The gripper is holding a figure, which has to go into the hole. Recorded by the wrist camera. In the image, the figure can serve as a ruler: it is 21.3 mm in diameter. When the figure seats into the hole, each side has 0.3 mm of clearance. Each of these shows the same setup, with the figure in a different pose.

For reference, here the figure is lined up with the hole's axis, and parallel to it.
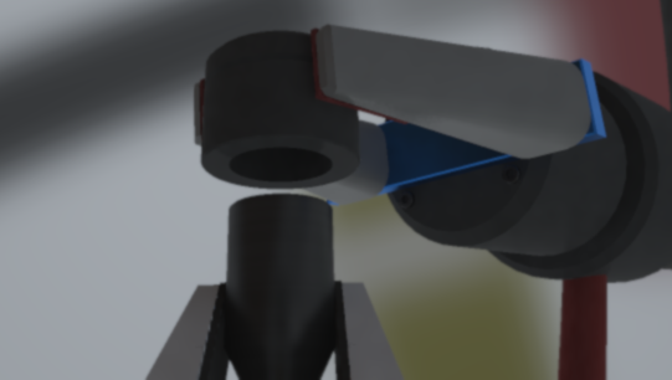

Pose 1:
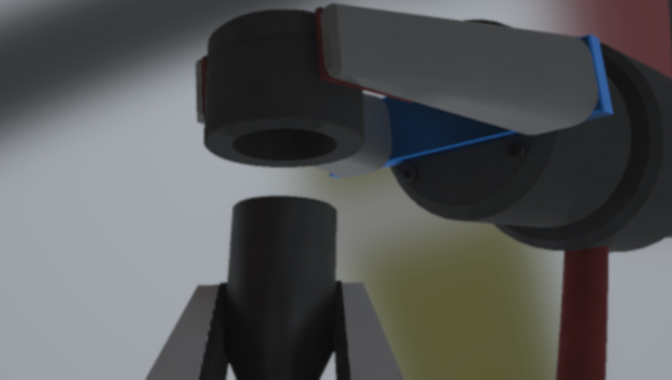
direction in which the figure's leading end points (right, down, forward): [0.03, -0.92, 0.39]
